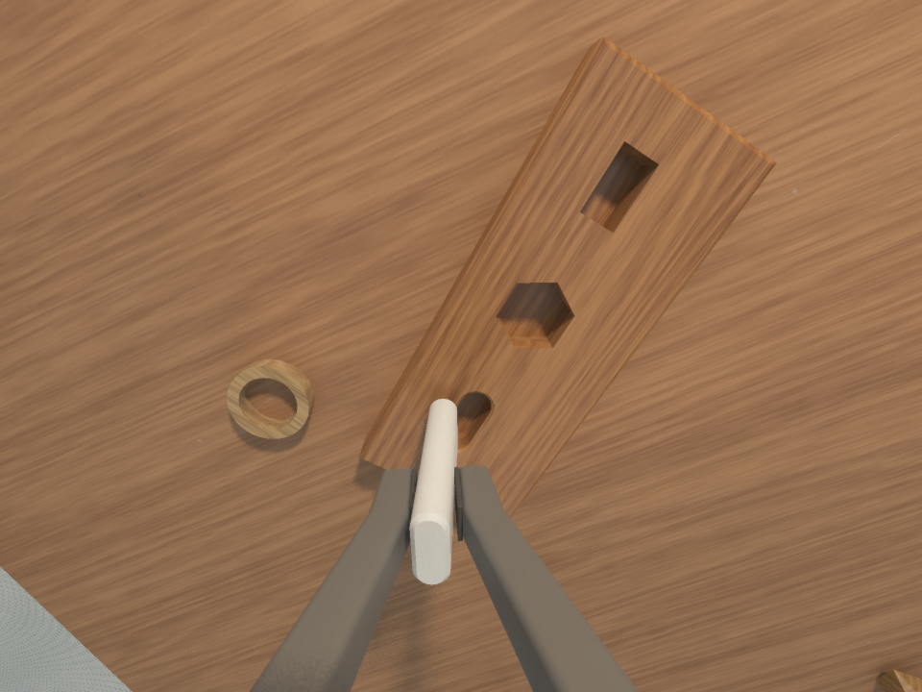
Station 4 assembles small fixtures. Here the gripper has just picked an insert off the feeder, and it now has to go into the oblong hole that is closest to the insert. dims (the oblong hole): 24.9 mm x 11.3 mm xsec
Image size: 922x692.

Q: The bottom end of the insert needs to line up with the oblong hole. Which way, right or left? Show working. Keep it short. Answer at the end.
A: Leading end at (443, 426), oblong hole at (466, 423)
Gap along the axis ≈ 4.3 mm
Pushed straight in, it lands at (444, 419)
Its miss has a component of 21.8 px left
Scale that way ≈ 2.81 px/mm
Offset = 21.8 / 2.81 = 7.8 mm
Answer: Right

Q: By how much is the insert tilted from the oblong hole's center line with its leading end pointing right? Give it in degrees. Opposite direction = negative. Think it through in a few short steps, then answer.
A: Leading end at (443, 426)
50 mm back along its center line: (431, 539)
If it were straight, that would be at (440, 531)
The difference has a component of 9.1 px left
At about 4.08 px/mm, that's 9.1 / 4.08 = 2.2 mm
Its back end leans asin(2.2 / 50) = 3° that way, so its leading end points right
Answer: 3

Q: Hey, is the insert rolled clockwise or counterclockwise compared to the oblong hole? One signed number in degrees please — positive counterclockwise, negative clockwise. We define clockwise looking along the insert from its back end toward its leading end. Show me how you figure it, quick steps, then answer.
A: Across its leading end, its midline runs from (433, 425) to (454, 426)
Matched to the oblong hole, that would run from (435, 421) to (452, 430)
So it's rolled about 30° counterclockwise
Answer: 30

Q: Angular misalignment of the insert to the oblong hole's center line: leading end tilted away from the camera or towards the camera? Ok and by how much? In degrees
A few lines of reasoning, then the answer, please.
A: If it were straight, the insert would be seen about 31° from end-on
It's seen about 34° from end-on
Its back end leans 34 - 31 = 3° away from the camera, so its leading end points towards the camera
Answer: 3 deg towards

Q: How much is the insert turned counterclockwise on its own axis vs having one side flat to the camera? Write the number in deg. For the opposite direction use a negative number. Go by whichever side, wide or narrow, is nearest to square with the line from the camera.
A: 6

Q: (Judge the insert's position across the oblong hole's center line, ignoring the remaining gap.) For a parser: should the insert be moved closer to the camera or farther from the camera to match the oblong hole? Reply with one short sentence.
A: It should be moved farther from the camera.
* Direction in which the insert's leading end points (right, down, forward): [0.02, -0.40, 0.92]
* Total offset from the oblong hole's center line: 7.9 mm
